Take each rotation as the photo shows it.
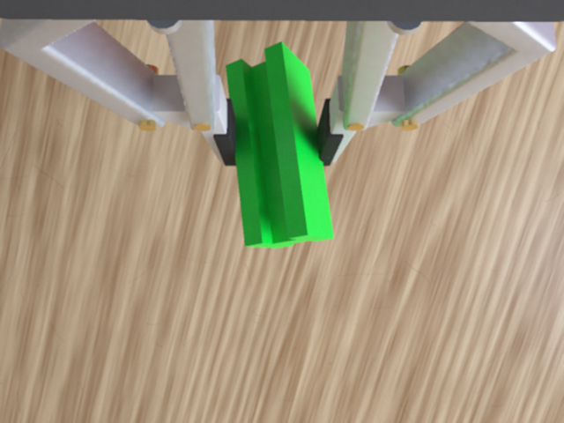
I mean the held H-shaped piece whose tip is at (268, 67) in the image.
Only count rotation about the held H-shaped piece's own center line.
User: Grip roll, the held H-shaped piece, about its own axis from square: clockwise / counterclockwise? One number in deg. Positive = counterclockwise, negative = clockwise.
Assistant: 29
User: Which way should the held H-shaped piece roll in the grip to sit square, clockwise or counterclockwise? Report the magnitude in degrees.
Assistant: 29 degrees clockwise
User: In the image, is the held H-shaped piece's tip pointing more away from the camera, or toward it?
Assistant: Away
